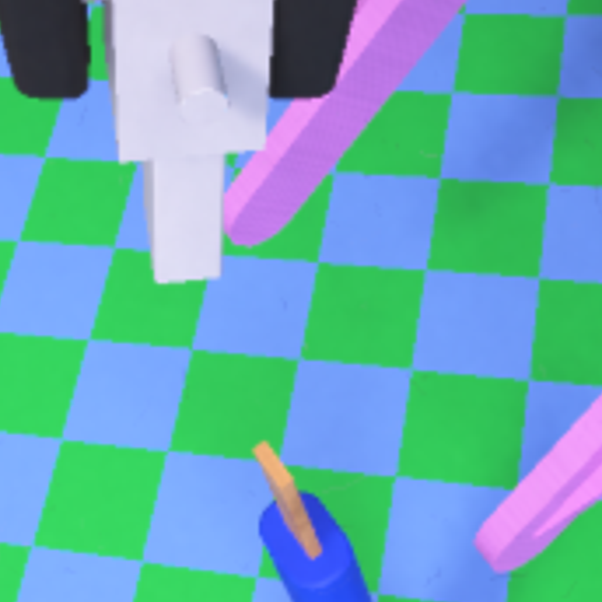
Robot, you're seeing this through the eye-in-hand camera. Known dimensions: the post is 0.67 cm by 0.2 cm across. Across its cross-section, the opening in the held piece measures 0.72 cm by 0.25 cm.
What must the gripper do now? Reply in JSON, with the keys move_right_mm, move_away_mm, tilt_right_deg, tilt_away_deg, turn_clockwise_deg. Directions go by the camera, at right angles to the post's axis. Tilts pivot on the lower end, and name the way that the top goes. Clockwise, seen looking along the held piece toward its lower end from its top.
{"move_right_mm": -0.6, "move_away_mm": 1.8, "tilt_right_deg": -15, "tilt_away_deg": -2, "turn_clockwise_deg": -24}

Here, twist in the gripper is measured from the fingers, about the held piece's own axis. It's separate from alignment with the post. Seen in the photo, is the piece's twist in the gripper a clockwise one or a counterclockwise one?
It's a counterclockwise twist.
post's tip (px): (272, 464)
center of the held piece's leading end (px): (181, 237)
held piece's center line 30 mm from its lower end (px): (182, 17)
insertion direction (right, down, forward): [0.23, 0.59, 0.77]
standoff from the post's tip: 57 mm
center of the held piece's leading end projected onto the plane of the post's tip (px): (281, 474)
